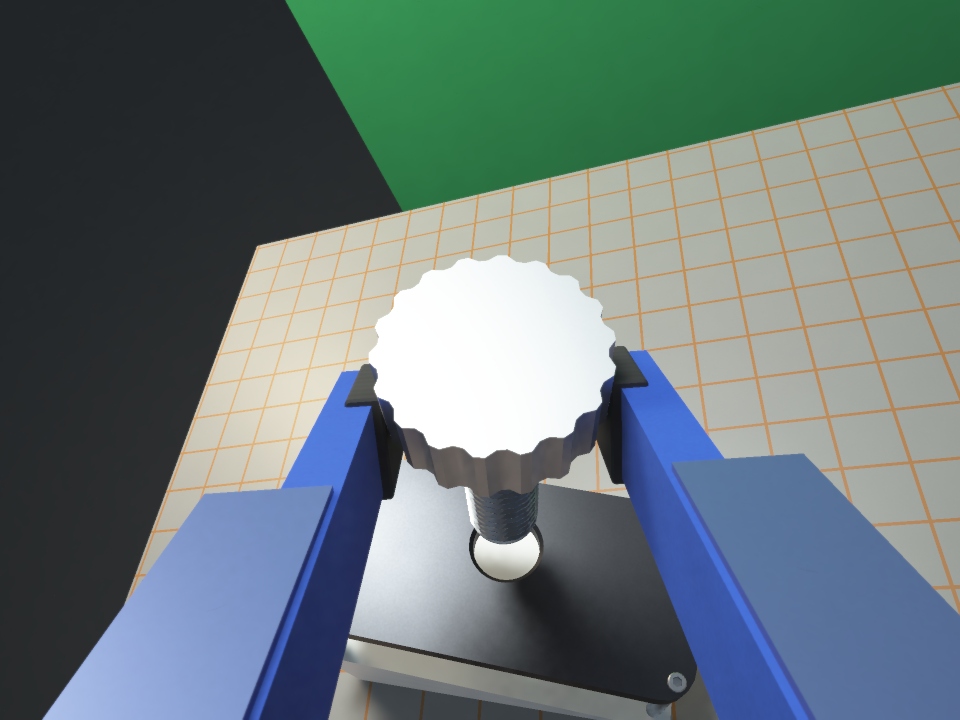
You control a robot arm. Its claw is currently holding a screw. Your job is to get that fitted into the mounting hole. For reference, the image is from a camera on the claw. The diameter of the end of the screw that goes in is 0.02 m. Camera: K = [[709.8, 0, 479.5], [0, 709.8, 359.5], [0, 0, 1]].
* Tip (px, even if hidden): (503, 513)
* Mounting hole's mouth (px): (506, 545)
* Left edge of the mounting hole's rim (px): (472, 547)
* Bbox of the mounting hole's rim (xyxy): [473, 513, 539, 578]
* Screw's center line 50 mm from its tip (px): (497, 427)
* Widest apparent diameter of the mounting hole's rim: 67 px
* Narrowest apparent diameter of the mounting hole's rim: 64 px
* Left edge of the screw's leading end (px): (472, 515)
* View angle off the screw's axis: 23°
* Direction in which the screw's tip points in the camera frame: [0.06, 0.57, 0.82]
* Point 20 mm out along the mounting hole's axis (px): (504, 521)
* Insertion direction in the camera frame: [0.06, 0.57, 0.82]
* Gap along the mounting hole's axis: 27.9 mm
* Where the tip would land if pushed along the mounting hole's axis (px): (506, 547)

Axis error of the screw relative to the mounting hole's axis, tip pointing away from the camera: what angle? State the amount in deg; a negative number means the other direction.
0

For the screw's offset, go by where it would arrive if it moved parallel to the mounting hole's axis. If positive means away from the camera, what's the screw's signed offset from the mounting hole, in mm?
-0.6 mm

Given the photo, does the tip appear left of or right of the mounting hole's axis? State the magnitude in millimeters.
Left, 0.1 mm
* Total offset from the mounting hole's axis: 0.6 mm
